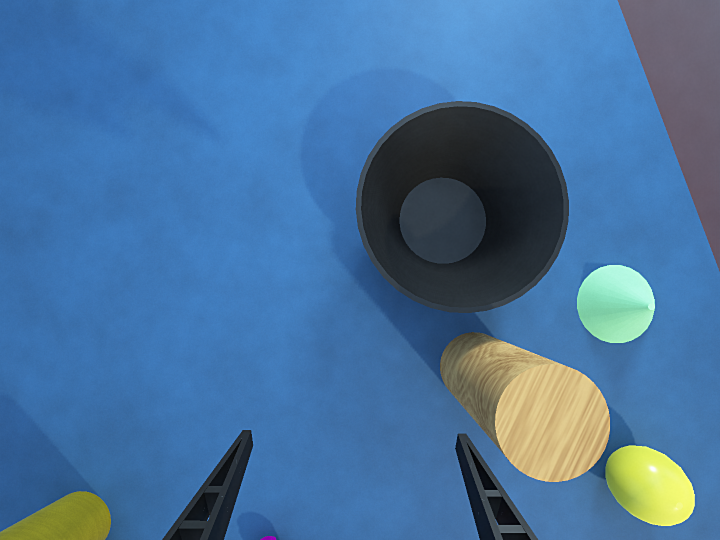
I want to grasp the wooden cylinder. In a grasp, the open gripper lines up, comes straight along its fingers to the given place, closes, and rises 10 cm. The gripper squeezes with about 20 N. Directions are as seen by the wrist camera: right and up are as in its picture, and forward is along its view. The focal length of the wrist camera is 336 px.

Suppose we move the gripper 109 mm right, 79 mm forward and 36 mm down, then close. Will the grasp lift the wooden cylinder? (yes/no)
no

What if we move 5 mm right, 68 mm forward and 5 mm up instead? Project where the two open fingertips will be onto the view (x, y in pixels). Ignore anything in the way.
[305, 361] and [427, 363]

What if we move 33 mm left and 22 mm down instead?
[144, 510] and [348, 513]

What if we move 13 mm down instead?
[252, 482] and [456, 485]

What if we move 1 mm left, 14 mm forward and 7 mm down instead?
[263, 438] and [443, 441]
